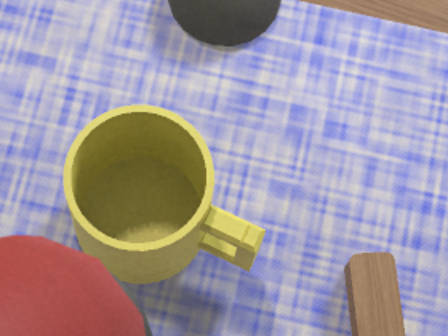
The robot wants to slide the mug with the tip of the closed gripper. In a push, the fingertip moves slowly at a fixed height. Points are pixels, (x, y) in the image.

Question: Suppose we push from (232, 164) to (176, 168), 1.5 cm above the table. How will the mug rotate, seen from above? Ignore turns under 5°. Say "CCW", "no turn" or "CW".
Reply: CCW
